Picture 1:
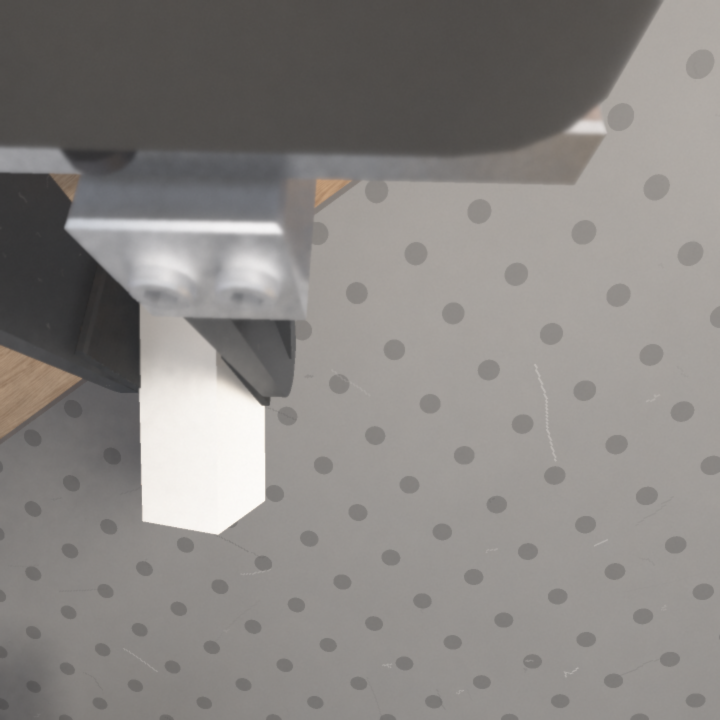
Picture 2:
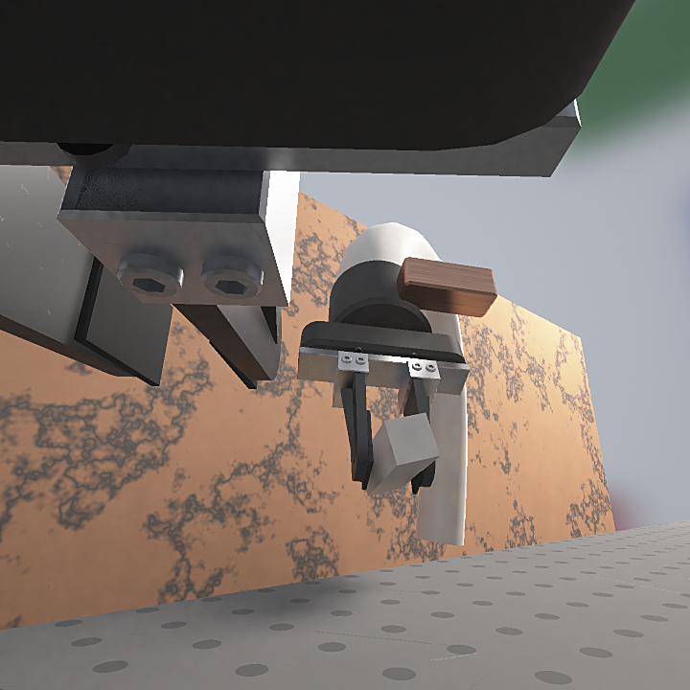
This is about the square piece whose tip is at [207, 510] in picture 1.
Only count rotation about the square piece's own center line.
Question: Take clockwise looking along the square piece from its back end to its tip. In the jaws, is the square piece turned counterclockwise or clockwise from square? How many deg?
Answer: clockwise, 17°
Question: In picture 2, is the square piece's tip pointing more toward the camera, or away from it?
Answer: toward
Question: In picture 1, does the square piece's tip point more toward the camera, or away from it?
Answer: away
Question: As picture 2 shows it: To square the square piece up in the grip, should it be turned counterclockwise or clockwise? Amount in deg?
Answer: clockwise, 17°
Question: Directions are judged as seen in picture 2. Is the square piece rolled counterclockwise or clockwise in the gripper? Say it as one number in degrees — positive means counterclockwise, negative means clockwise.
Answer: +17
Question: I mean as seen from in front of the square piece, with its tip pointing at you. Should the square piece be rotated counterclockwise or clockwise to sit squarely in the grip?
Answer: clockwise
